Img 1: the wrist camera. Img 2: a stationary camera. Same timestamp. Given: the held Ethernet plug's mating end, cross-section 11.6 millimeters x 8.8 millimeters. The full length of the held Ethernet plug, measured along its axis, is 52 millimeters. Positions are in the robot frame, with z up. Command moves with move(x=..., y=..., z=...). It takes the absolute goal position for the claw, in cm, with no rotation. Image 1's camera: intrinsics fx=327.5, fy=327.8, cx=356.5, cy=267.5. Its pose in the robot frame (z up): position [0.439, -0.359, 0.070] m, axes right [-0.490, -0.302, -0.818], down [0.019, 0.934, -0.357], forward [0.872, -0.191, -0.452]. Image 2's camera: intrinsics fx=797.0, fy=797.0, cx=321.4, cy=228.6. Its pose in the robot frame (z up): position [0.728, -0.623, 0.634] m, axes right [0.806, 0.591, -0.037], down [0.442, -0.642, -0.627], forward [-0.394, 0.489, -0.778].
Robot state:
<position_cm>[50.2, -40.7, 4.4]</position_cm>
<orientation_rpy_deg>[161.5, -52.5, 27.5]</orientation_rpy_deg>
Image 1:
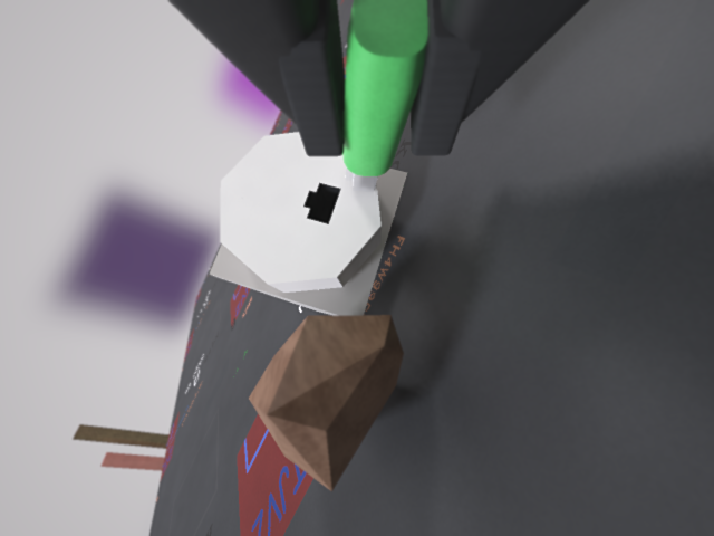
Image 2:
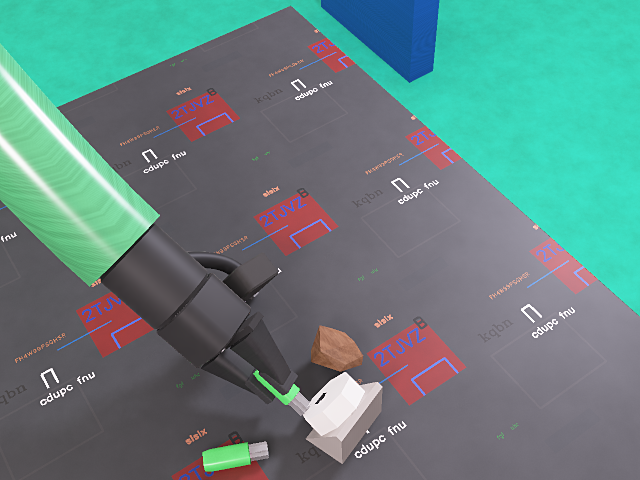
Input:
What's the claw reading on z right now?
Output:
4.4 cm
